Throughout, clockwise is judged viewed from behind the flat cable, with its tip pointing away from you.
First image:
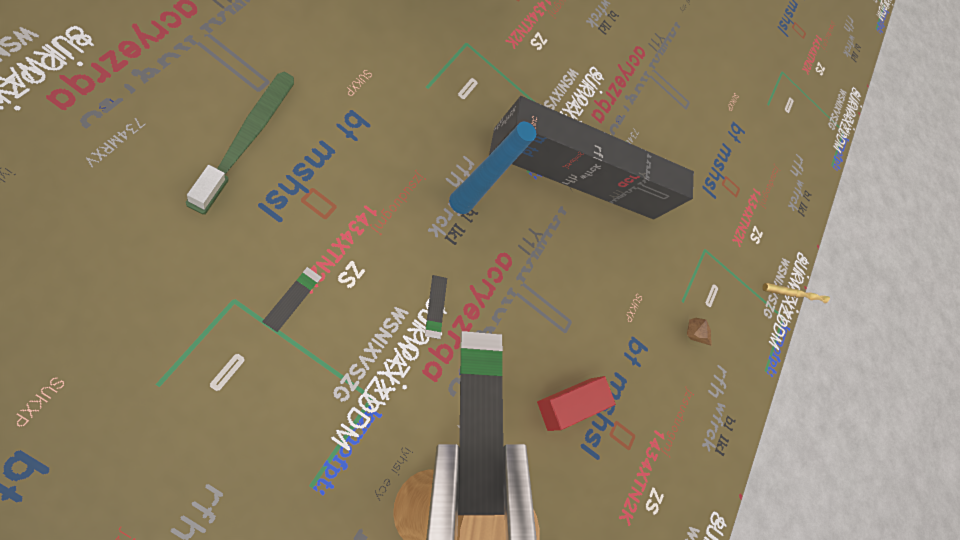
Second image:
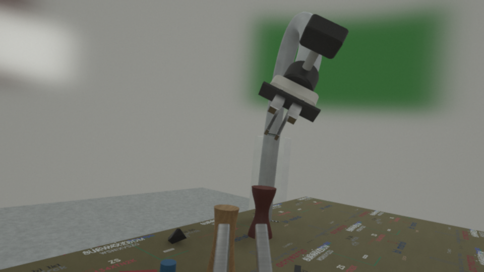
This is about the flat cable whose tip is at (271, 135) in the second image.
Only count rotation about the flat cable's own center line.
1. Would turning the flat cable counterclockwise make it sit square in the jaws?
Yes

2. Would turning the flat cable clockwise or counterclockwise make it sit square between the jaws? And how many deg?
17° counterclockwise
